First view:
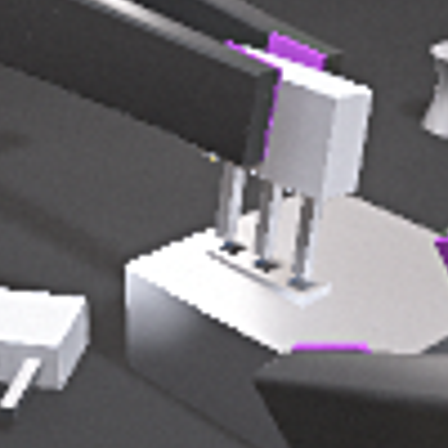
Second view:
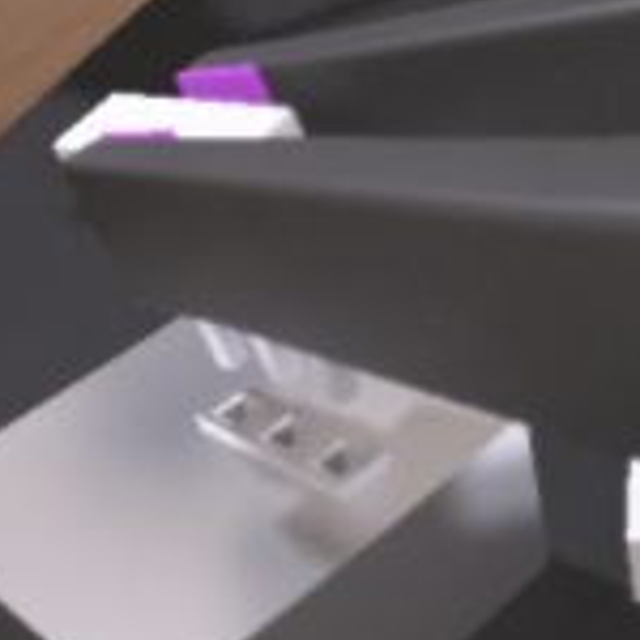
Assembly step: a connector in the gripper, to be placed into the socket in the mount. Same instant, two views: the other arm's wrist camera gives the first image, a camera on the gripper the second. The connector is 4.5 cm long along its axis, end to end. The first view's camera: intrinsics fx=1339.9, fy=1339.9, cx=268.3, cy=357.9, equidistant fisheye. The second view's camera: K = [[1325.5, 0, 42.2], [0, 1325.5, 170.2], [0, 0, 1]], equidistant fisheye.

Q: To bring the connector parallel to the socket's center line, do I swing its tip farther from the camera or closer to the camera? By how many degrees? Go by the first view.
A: 6 degrees farther

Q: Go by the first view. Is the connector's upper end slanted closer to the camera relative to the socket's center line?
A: no

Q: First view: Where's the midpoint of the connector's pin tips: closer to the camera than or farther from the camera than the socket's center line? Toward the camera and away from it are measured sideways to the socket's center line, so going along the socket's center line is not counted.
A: closer

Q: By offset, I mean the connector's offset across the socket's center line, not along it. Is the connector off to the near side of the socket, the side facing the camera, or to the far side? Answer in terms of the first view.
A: near

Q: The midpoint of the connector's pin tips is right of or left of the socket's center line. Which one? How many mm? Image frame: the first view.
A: 1 mm left

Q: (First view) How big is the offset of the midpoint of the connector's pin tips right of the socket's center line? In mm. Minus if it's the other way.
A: -1

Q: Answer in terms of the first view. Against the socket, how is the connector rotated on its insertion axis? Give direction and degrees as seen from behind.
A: Anticlockwise 5°

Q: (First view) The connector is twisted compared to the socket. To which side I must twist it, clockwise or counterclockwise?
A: Clockwise

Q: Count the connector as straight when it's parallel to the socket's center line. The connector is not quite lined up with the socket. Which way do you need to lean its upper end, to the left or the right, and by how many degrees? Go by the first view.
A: To the left, 7°

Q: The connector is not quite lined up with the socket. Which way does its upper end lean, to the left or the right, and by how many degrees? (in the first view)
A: To the right, 7°
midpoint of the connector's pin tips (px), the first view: (262, 255)
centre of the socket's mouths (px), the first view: (266, 264)
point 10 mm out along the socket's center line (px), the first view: (267, 227)
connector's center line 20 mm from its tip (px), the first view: (274, 176)
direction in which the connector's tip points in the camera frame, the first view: [-0.13, 0.88, 0.45]
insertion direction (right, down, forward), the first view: [-0.02, 0.84, 0.54]
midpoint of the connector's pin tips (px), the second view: (287, 377)
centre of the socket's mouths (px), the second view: (287, 431)
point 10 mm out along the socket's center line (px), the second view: (271, 377)
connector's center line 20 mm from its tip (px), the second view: (237, 274)
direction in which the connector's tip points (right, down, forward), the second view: [0.45, 0.80, 0.39]
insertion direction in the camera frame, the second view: [0.32, 0.88, 0.34]
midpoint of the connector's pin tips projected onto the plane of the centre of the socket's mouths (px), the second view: (296, 407)
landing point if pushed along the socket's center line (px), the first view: (262, 276)
